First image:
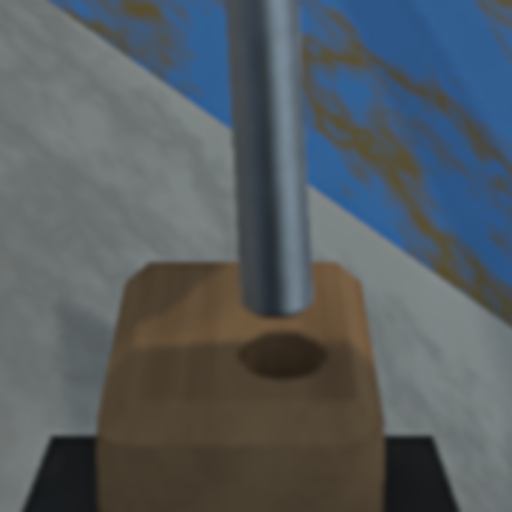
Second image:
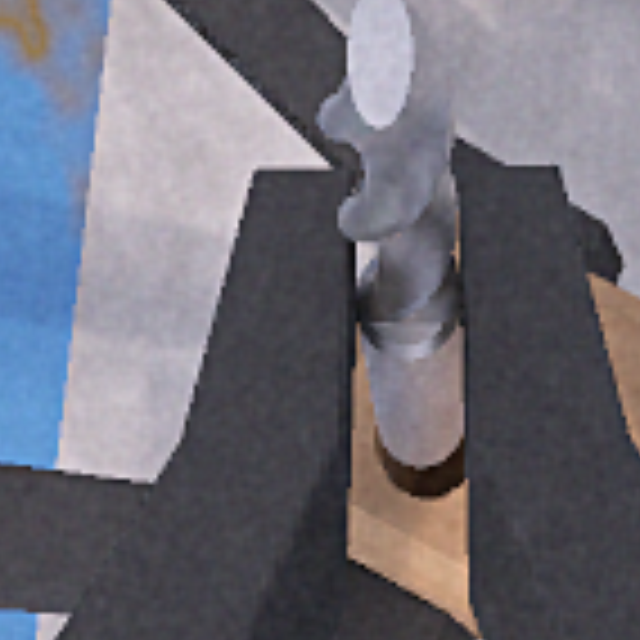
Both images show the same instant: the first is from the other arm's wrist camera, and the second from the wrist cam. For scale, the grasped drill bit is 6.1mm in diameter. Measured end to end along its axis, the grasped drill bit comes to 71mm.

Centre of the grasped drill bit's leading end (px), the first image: [277, 306]
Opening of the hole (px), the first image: [282, 353]
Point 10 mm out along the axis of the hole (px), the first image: [282, 244]
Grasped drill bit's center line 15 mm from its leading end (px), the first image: [268, 131]
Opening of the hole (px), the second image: [428, 438]
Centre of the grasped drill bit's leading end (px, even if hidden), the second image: [421, 418]
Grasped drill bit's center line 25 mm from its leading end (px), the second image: [411, 327]
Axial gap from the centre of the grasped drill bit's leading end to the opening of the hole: 4 mm
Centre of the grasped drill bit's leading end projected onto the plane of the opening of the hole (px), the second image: [430, 431]
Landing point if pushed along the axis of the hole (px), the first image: [276, 353]
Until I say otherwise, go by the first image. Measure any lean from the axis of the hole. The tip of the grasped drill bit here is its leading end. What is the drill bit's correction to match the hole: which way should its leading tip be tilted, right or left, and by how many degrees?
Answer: Left, 3 degrees
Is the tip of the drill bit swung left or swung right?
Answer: It's swung right.
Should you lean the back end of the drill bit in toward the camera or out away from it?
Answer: toward
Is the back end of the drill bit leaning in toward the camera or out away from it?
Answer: away
